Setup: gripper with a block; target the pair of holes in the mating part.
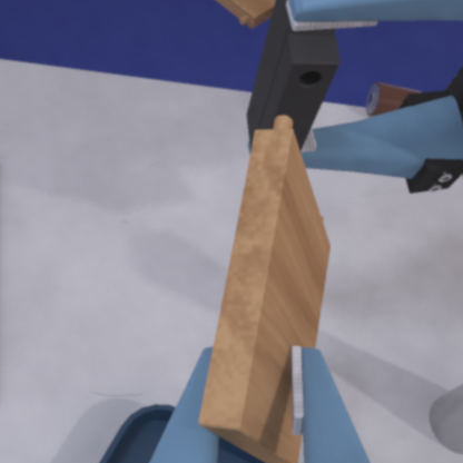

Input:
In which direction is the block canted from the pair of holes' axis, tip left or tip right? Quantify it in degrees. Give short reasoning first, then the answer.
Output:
Tip at (302, 173)
50 mm back along its center line: (272, 353)
If it were straight, that would be at (327, 359)
The difference has a component of 53.0 px left
At about 4.06 px/mm, that's 53.0 / 4.06 = 13.1 mm
Its rear end leans asin(13.1 / 50) = 15° that way, so its tip points right
=> right, 15 degrees
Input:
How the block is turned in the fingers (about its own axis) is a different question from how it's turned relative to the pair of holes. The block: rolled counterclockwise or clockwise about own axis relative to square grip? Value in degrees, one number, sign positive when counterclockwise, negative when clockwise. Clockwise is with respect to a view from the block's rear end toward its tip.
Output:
15
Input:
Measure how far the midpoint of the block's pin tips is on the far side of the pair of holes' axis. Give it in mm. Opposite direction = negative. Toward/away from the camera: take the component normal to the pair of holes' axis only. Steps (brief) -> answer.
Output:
Tip at (302, 173), pair of holes at (290, 129)
Gap along the axis ≈ 17.0 mm
Pushed straight in, it lands at (294, 115)
Its miss has a component of 13.6 px towards the camera
Scale that way ≈ 2.04 px/mm
Offset = 13.6 / 2.04 = 6.7 mm
=> -6.7
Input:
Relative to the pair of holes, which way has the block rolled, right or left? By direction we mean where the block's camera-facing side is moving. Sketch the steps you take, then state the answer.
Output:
Across its tip, its midline runs from (294, 173) to (310, 173)
Matched to the pair of holes, that would run from (294, 171) to (310, 175)
So it's rolled about 25° left
=> left
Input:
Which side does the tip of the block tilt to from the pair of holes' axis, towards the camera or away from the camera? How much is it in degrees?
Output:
away, 7 degrees
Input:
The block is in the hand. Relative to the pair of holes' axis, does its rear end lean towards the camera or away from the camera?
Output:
towards
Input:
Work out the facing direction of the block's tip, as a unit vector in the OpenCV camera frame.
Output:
[0.16, -0.96, 0.24]
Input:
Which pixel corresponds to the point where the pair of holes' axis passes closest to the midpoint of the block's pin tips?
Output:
(298, 186)
